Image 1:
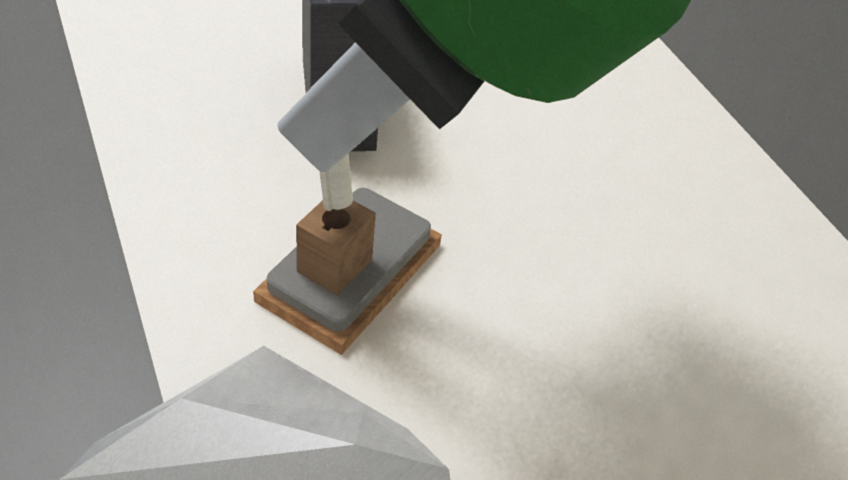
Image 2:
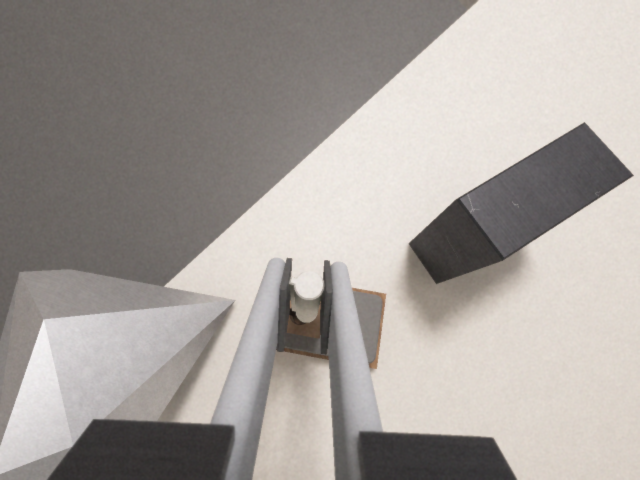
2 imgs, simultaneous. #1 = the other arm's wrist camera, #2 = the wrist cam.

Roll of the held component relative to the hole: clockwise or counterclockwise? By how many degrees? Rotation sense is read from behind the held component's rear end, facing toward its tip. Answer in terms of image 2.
4° clockwise
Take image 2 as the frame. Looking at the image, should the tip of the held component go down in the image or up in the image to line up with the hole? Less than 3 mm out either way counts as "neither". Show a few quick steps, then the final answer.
Tip at (306, 311), hole at (300, 313)
Gap along the axis ≈ 3.8 mm
Pushed straight in, it lands at (307, 312)
Its miss has a component of 1.6 px up in the image
Scale that way ≈ 3.06 px/mm
Offset = 1.6 / 3.06 = 0.5 mm
=> neither
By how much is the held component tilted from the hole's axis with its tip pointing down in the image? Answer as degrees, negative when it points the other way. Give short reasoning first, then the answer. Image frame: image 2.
Tip at (306, 311)
30 mm back along its center line: (308, 288)
If it were straight, that would be at (301, 306)
The difference has a component of 18.5 px up in the image
At about 4.22 px/mm, that's 18.5 / 4.22 = 4.4 mm
Its rear end leans asin(4.4 / 30) = 8° that way, so its tip points down in the image
=> 8
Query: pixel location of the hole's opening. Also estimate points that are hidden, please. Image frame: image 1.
(336, 218)
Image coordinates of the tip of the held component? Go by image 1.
(339, 201)
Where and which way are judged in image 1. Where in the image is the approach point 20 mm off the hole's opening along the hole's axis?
(338, 160)
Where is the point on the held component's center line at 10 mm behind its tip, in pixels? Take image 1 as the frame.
(335, 169)
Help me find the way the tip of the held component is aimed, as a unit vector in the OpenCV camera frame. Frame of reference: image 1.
[0.02, 0.75, 0.66]
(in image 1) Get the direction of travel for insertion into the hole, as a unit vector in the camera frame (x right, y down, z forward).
[-0.09, 0.67, 0.74]
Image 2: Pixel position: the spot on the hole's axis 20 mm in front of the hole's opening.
(295, 311)
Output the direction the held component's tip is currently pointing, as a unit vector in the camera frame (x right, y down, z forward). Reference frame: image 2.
[-0.06, 0.40, 0.91]
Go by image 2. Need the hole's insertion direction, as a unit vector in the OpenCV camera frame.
[0.00, 0.27, 0.96]
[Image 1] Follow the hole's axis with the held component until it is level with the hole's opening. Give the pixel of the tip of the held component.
(338, 211)
